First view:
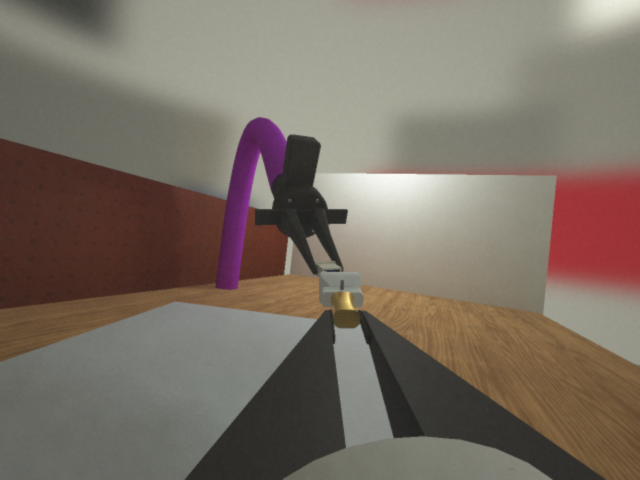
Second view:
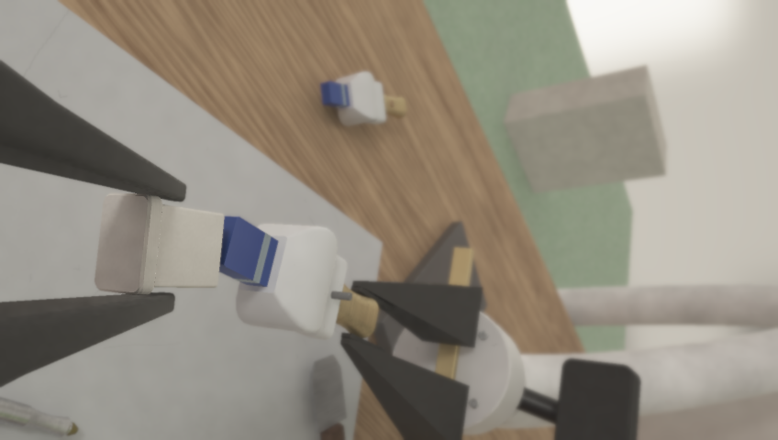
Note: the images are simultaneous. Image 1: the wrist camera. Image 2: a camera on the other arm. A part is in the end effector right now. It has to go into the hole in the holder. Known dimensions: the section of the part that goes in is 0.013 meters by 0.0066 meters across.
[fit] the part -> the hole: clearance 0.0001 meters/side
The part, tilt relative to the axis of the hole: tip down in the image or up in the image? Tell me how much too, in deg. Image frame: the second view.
15° up
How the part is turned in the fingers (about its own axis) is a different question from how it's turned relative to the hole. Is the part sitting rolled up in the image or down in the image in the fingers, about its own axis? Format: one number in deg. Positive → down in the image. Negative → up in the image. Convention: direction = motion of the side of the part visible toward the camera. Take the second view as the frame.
0
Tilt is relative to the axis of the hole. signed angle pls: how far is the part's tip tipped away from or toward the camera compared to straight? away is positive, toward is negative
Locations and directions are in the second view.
-2°
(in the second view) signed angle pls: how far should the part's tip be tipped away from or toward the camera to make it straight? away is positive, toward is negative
+2°
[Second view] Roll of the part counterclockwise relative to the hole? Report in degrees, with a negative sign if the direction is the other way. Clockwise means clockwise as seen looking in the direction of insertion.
0
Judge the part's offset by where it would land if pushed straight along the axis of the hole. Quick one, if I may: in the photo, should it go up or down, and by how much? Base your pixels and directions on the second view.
Down, 2.6 mm
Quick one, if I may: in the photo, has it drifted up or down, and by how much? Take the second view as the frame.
Up, 2.6 mm
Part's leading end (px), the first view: (337, 275)
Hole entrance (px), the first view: (332, 274)
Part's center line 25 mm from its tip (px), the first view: (339, 284)
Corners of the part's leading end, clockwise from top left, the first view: (329, 271), (344, 271), (344, 279), (329, 278)
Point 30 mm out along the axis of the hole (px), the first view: (344, 283)
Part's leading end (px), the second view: (220, 239)
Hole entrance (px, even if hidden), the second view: (204, 249)
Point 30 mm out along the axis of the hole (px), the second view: (279, 255)
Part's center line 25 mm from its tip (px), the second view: (274, 269)
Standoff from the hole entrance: 5.0 mm
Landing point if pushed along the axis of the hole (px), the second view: (205, 238)
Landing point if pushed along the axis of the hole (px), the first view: (335, 274)
